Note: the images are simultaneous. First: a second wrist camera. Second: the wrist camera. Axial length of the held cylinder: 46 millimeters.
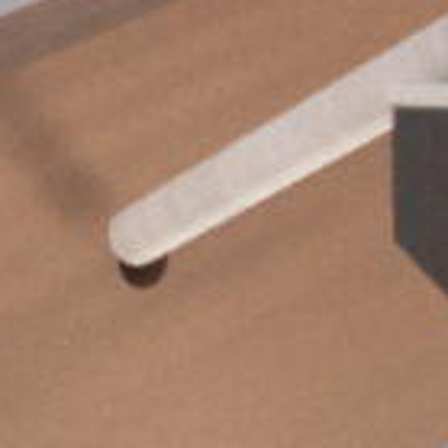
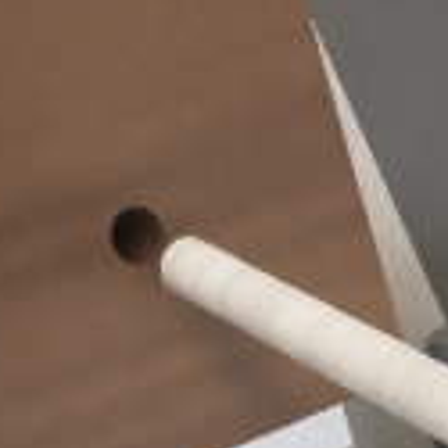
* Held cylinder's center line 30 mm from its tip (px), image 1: (378, 96)
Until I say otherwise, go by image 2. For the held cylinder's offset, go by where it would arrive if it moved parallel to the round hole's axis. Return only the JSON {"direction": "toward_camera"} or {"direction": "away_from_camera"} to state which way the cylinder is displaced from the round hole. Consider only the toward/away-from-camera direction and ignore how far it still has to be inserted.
{"direction": "away_from_camera"}
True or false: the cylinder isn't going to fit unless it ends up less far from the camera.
True
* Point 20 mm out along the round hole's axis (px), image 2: (298, 205)
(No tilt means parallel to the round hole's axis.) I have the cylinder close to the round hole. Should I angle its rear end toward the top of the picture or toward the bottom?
Top
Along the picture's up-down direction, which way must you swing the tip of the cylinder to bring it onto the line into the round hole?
Downward
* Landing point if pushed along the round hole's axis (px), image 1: (115, 234)
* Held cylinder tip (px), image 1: (134, 236)
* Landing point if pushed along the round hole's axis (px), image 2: (167, 268)
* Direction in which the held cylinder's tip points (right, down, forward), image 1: [-0.59, 0.36, 0.73]
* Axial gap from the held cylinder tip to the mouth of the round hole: 3 mm
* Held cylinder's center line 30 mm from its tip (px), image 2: (442, 401)
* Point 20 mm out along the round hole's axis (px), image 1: (310, 286)
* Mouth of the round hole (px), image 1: (144, 260)
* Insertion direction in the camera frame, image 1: [-0.64, 0.01, 0.77]
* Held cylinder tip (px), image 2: (186, 265)
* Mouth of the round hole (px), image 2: (137, 236)
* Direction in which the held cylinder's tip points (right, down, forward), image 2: [-0.62, -0.34, 0.71]
